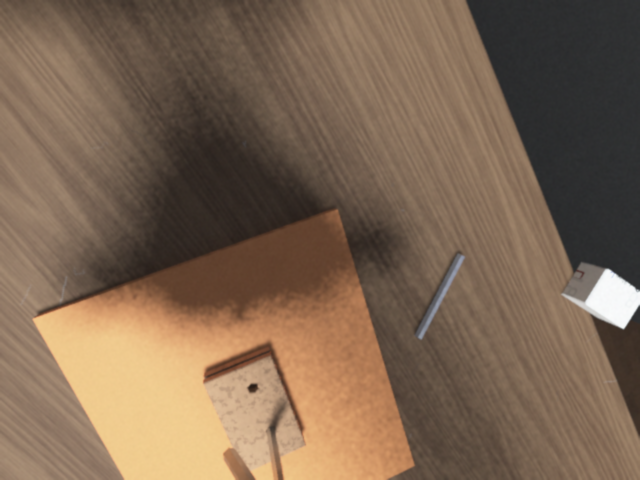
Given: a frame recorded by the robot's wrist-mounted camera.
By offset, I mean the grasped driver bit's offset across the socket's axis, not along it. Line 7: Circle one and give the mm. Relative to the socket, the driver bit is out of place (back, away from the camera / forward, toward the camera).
Forward, toward the camera, 8.0 mm

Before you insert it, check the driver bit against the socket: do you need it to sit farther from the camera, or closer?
Farther

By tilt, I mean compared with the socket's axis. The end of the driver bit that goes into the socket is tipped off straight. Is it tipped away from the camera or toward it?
away

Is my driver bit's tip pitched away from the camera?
Yes.

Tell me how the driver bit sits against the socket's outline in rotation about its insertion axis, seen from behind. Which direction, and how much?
Clockwise, 15.2 degrees

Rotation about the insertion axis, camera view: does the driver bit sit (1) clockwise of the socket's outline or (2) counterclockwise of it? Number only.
1

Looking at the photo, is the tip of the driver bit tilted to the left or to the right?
To the left.

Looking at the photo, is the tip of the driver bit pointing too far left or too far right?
It's pointing too far left.

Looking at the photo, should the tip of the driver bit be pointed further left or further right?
It should be pointed further right.

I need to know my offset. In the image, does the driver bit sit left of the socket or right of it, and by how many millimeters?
Left of it, 9.6 mm
